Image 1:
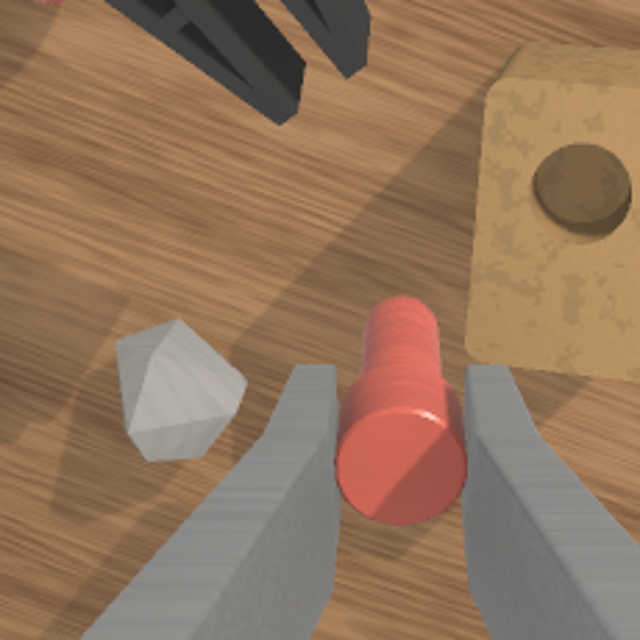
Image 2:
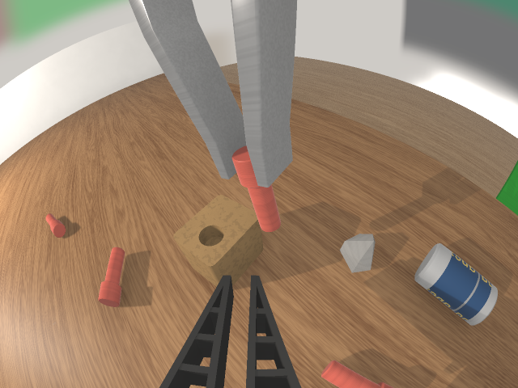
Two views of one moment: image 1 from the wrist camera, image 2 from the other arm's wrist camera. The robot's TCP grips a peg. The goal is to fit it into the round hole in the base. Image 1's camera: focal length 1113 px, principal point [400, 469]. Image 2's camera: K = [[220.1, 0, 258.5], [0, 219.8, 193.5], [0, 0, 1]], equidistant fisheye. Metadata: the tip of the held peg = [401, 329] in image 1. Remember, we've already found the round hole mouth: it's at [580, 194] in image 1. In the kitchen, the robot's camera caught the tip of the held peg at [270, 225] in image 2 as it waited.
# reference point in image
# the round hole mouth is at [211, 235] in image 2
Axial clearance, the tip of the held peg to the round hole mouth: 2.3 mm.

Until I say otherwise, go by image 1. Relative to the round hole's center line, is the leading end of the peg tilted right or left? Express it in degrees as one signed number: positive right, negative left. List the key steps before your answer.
Leading end at [401, 329]
30 mm back along its center line: [401, 407]
If it were straight, that would be at [361, 405]
The difference has a component of 37.9 px right
At about 7.01 px/mm, that's 37.9 / 7.01 = 5.4 mm
Its back end leans asin(5.4 / 30) = 10° that way, so its leading end points left
Final answer: -10
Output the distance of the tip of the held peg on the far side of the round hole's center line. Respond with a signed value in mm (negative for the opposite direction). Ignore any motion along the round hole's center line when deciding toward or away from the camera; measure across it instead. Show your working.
Image 1: leading end at [401, 329], round hole at [580, 194]
Image 2: leading end at [270, 225], round hole at [211, 235]
Let g be the gap along the axis, d the offset away from image 1's camera, and s the offset to the right in image 1
s ≈ -18.7 mm
In image 1 it looks 26.0 mm out along the axis: 0.25 g + 0.95 d + 0.2 s = 26.0
In image 2 it looks -7.7 mm out along the axis: 0.63 g + 0.16 d + 0.76 s = -7.7
Solving: g = 2.6 mm, d = 30.6 mm
Final answer: 30.6
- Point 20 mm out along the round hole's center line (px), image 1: [572, 232]
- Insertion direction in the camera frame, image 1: [0.19, -0.47, 0.86]
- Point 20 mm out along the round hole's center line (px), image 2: [202, 213]
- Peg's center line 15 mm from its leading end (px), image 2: [265, 206]
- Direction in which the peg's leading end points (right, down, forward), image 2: [0.23, 0.78, 0.59]
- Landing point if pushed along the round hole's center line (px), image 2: [271, 227]
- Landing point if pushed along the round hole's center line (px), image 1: [403, 324]
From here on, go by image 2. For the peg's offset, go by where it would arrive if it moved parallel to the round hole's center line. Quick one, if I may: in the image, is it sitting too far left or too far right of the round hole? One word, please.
right
